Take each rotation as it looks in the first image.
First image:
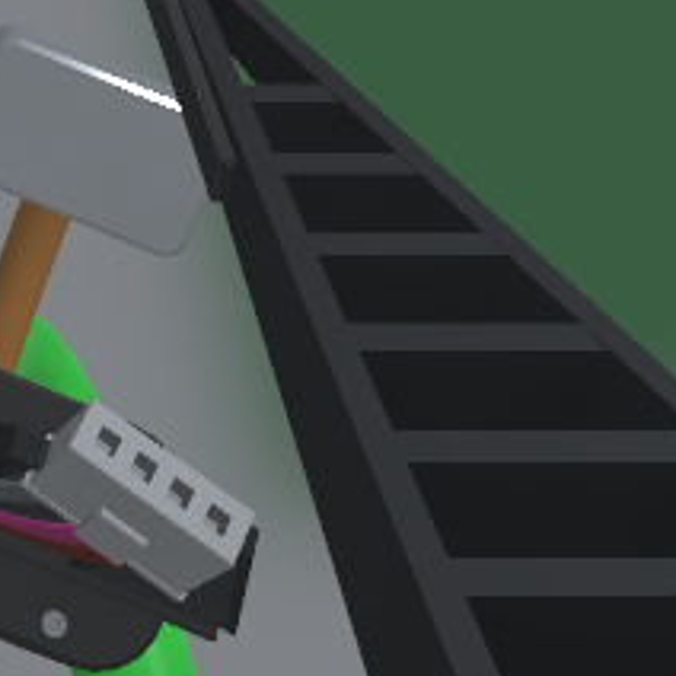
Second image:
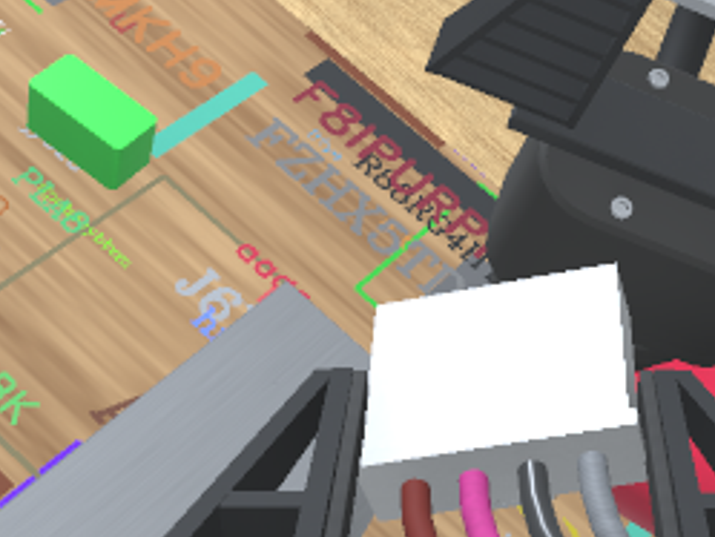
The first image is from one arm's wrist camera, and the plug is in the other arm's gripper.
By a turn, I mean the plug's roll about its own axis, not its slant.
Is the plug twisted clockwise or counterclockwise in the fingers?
clockwise
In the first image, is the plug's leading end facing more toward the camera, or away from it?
toward
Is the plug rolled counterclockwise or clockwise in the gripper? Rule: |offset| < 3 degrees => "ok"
clockwise
